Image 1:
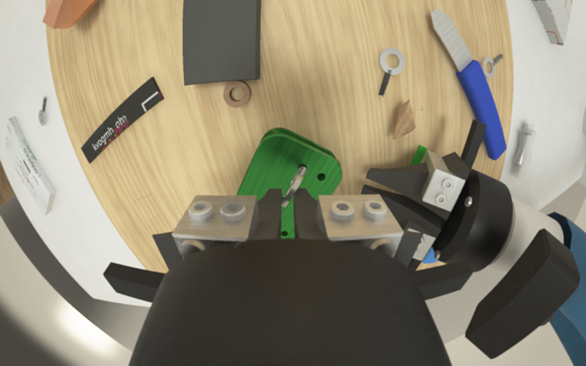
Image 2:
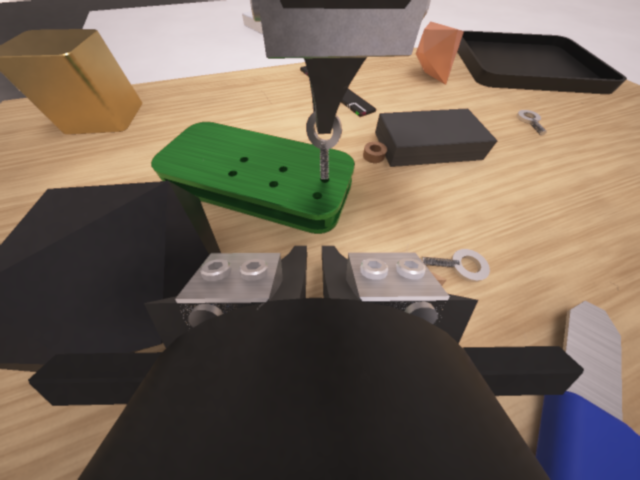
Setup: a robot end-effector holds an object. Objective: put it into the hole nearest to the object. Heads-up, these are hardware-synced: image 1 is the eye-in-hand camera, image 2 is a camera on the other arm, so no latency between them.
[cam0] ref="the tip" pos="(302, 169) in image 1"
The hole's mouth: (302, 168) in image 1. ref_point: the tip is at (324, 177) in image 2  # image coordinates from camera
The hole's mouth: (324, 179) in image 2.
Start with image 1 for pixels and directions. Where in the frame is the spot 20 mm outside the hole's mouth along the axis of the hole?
(305, 187)
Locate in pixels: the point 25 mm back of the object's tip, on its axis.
(289, 194)
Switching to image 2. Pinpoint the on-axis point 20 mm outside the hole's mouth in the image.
(326, 142)
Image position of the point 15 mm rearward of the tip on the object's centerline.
(324, 145)
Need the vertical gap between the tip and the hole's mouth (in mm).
1.4 mm
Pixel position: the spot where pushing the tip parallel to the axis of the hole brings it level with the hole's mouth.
(324, 179)
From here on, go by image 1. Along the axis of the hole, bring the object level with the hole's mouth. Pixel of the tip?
(302, 168)
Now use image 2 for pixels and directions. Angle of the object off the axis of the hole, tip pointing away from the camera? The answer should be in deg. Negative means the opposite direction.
-16.1
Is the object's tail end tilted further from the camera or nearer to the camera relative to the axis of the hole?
further
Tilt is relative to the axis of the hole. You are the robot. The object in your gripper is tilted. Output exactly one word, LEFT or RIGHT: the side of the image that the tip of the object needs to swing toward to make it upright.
LEFT
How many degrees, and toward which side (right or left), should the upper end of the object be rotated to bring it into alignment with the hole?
3.0° to the right
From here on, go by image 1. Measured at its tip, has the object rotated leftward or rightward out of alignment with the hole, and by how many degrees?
Rightward, 16.2°
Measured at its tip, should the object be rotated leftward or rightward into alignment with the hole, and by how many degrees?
Leftward, 16.2°
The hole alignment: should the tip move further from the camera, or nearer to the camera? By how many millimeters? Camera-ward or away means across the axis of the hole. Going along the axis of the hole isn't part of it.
nearer, 0.2 mm
